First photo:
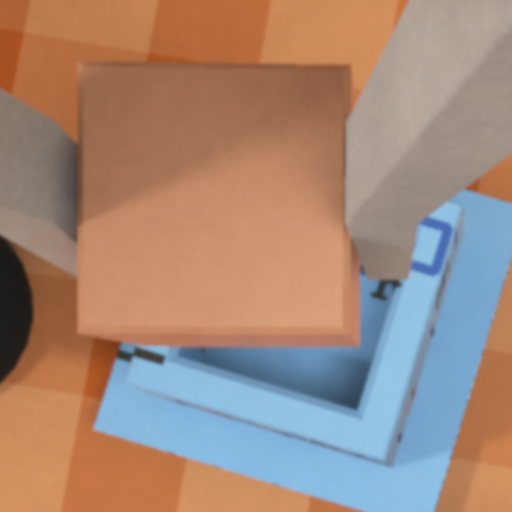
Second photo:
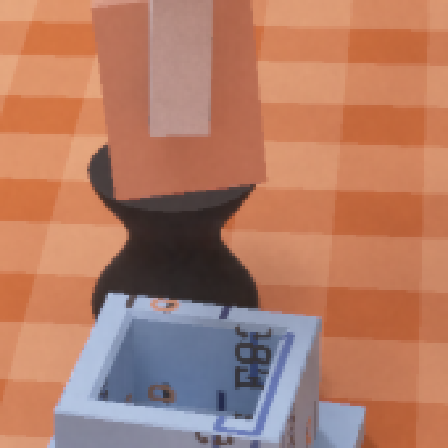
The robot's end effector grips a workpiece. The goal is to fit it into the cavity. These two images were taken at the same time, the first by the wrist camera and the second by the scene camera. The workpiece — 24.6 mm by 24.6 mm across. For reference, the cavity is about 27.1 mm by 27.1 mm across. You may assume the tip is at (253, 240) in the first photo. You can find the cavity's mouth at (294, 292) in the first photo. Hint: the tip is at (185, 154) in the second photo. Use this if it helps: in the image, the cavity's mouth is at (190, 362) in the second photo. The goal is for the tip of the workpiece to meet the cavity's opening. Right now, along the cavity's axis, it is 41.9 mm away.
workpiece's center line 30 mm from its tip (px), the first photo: (223, 207)
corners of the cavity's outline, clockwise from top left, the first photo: (233, 176), (412, 230), (357, 410), (175, 355)
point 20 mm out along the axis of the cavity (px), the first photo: (277, 268)
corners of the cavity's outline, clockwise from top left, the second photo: (132, 312), (281, 330), (251, 416), (95, 396)
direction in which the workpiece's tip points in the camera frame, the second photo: [0.17, 0.82, 0.55]
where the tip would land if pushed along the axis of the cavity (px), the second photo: (187, 362)
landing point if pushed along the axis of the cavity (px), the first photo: (293, 295)
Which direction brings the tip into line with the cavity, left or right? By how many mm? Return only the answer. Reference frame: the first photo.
right, 0.1 mm
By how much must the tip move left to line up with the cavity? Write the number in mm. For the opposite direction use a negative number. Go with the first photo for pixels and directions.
-0.1
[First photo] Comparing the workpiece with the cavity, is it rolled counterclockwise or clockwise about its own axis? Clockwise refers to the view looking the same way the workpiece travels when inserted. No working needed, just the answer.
counterclockwise
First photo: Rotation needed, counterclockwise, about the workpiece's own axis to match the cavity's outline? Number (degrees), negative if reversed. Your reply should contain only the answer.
-17
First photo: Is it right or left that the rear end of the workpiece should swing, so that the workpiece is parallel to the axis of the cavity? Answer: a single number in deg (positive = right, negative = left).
-2
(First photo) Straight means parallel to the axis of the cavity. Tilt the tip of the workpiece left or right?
Right
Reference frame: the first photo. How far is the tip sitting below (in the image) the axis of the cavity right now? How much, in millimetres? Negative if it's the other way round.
0.5
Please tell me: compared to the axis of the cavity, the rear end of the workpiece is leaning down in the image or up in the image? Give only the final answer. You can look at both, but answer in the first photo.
down
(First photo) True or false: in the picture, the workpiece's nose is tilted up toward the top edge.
True
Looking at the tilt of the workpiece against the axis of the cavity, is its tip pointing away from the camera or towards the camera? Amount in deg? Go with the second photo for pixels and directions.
away, 3°
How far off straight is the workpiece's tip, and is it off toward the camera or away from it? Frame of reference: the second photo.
3°, away from the camera
